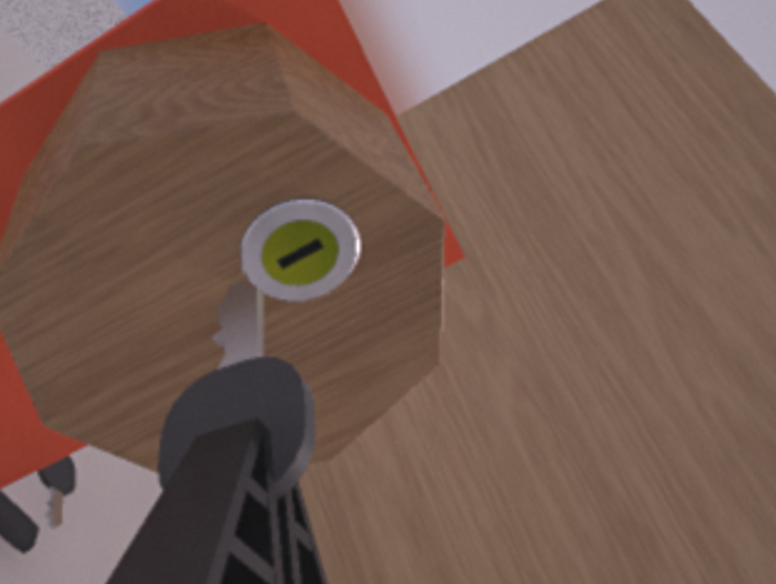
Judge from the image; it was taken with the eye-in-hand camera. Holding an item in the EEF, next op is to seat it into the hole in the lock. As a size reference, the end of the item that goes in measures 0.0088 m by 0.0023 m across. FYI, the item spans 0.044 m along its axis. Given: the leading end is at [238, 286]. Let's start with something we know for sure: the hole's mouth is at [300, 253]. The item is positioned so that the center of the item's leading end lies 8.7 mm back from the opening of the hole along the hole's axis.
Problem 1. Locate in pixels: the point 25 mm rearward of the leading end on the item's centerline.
[235, 400]
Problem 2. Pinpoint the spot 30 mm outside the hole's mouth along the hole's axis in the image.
[326, 358]
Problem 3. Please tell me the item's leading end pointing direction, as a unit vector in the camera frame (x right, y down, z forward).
[0.01, -0.74, 0.67]
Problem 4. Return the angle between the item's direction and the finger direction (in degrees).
0°
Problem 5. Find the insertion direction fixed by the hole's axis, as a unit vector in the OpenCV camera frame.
[-0.08, -0.62, 0.78]
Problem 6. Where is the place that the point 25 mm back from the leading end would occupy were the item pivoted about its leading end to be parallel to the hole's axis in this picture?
[250, 382]
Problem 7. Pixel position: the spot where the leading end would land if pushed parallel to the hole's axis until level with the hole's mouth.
[235, 259]
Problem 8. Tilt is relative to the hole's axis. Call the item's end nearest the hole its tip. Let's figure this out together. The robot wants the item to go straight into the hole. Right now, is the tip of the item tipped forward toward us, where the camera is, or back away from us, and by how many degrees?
Forward toward us, 9 degrees.
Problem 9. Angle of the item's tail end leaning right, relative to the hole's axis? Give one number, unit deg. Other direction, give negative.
-7
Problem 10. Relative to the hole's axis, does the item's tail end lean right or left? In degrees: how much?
Left, 7°
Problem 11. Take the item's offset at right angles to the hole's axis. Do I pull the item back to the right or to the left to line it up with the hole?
right
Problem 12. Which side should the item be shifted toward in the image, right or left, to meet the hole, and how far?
Right, 12 mm
